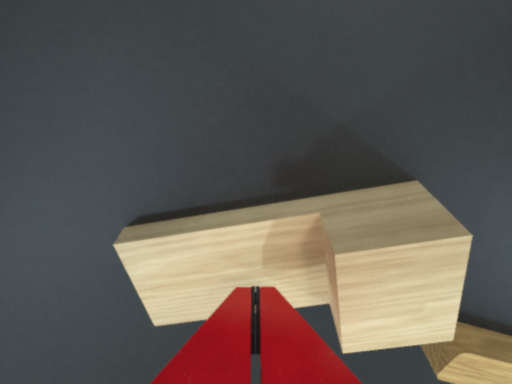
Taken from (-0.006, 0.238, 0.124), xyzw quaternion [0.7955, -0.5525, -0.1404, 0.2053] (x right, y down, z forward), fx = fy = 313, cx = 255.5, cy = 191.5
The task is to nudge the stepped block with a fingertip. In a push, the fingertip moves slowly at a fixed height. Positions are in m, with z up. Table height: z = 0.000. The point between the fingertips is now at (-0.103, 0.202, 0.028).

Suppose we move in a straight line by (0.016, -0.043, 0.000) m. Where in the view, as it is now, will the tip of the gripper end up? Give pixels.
(363, 295)

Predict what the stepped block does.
It slides along with almost no turn.

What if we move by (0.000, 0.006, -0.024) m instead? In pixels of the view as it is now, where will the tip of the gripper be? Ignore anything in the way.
(243, 255)
